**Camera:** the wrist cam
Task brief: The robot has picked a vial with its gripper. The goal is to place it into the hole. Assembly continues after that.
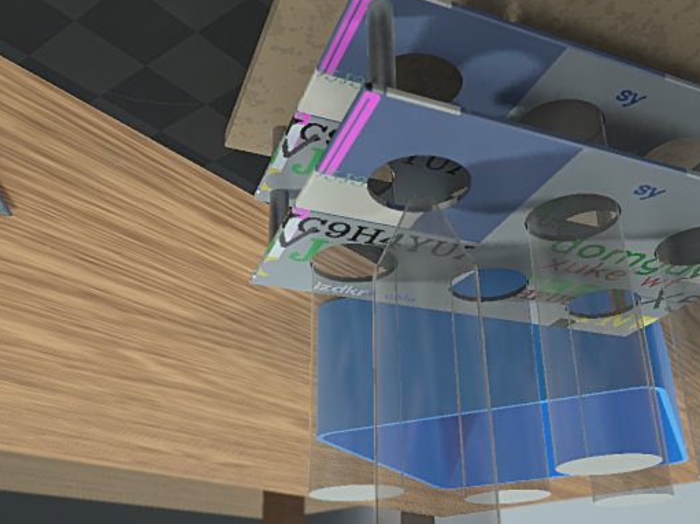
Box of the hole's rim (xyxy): [366, 155, 471, 212]
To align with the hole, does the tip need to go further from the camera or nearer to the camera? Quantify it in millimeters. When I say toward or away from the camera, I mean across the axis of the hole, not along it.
Nearer, 3.9 mm
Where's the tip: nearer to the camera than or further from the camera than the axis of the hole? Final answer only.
Further
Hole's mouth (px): (419, 185)
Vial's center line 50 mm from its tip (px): (433, 431)
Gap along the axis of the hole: 1.4 mm
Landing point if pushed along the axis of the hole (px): (421, 195)
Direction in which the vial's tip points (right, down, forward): [-0.05, -0.86, 0.50]
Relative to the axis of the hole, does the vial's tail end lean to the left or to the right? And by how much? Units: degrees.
0°
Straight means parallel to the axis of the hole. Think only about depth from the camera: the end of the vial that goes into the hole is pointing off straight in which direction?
Away from the camera
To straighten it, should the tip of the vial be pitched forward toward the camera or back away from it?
The tip should be pitched forward toward the camera.
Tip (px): (421, 201)
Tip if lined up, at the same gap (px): (419, 191)
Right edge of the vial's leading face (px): (434, 200)
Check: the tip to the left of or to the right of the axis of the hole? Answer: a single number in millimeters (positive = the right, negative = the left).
+0.2
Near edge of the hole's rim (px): (418, 155)
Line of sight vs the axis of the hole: 58°
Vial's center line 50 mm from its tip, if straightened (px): (434, 440)
